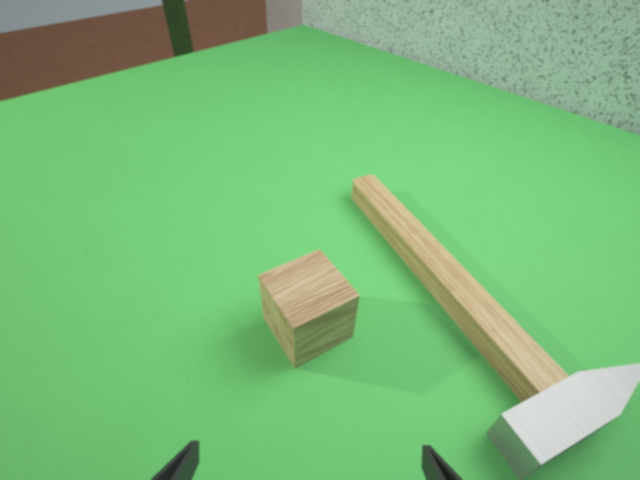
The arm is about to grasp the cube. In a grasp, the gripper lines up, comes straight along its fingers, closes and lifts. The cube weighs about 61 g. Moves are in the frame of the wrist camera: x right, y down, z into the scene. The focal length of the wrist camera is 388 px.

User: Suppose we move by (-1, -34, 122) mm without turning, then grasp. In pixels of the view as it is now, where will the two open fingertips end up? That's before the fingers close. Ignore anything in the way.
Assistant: (253, 303) and (373, 306)

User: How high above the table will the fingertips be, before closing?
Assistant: 20 mm

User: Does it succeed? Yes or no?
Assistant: Yes

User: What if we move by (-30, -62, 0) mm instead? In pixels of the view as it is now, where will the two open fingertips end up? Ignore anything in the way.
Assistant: (118, 282) and (341, 287)
